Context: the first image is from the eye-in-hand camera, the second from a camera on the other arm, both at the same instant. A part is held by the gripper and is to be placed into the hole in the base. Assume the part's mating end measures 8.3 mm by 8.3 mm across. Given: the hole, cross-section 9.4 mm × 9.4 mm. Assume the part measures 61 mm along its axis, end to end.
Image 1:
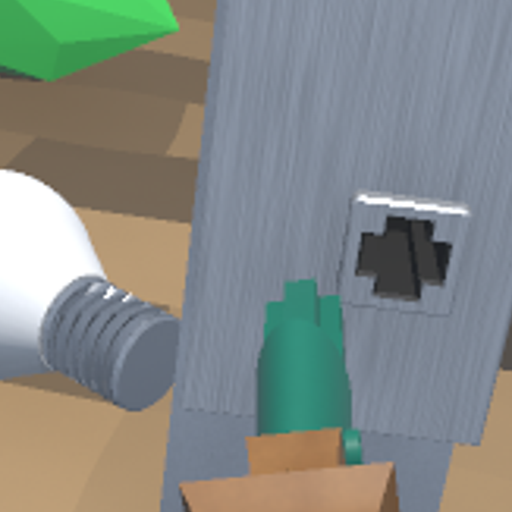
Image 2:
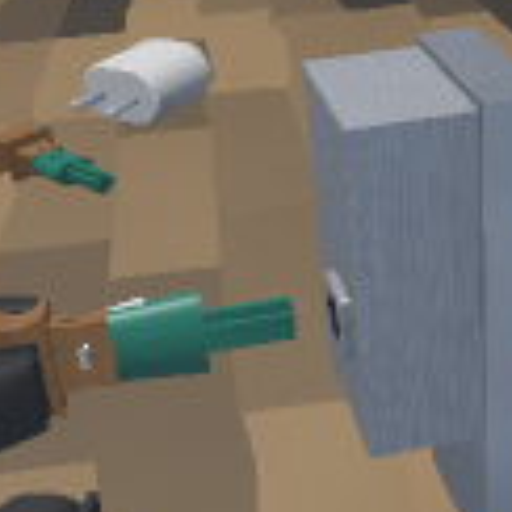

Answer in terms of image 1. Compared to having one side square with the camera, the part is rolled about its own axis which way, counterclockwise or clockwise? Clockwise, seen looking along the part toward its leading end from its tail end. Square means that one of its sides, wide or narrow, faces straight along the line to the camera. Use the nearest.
Counterclockwise
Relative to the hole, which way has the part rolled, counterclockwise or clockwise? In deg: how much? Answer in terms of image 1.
Counterclockwise, 15°
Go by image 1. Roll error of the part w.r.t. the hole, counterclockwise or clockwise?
Counterclockwise
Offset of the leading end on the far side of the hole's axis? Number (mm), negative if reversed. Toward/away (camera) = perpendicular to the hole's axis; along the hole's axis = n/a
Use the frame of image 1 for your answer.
2.5
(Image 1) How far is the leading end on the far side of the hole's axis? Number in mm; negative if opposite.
2.5
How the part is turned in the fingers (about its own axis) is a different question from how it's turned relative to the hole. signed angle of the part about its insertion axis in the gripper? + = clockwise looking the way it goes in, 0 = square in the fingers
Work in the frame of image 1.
-8°
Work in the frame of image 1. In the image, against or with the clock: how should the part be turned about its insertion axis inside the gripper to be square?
with the clock
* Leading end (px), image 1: [304, 311]
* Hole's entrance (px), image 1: [403, 259]
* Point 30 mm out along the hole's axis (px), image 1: [421, 396]
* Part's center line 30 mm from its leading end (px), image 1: [303, 460]
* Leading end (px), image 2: [293, 317]
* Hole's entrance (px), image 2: [333, 316]
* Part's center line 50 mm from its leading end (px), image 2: [44, 358]
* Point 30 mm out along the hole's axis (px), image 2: [180, 343]
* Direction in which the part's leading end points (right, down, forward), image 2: [0.97, -0.17, 0.17]
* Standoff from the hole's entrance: 6.6 mm
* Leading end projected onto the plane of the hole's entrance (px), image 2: [324, 311]
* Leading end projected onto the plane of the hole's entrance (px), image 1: [305, 284]
